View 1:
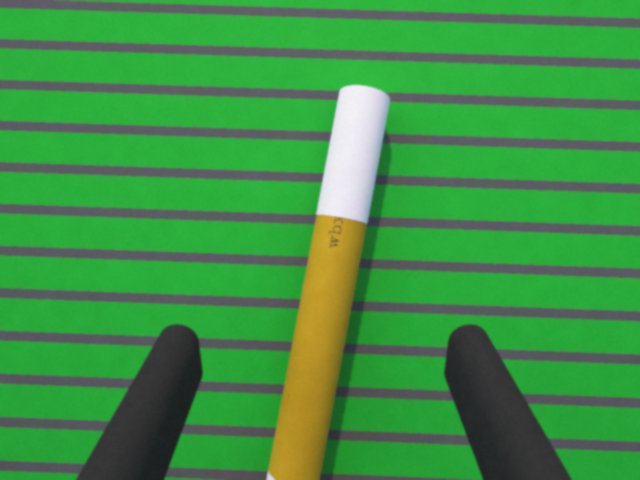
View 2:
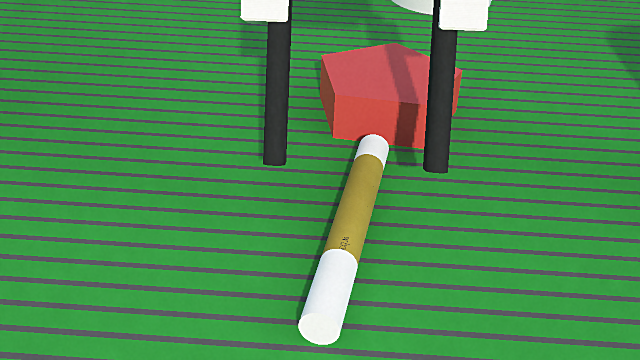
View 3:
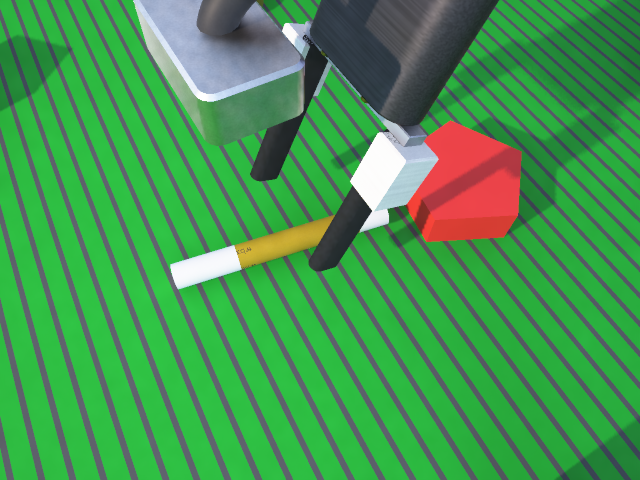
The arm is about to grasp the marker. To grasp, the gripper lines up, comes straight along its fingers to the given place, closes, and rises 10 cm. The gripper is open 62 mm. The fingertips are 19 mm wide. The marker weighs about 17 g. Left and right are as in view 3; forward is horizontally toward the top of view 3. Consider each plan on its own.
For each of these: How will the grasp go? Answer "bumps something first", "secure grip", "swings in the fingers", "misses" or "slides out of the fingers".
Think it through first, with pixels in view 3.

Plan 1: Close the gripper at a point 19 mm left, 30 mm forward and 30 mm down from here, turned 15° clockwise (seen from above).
Open fingertips: (257, 167) and (277, 241)
Their height above the table: 4 mm
Way in: a finger hits the marker at (301, 231).
Answer: bumps something first

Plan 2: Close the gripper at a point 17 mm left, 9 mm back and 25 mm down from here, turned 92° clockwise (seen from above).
Open fingertips: (221, 271) and (310, 230)
Their height above the table: 9 mm
Way in: a finger hits the marker at (329, 228).
Answer: bumps something first
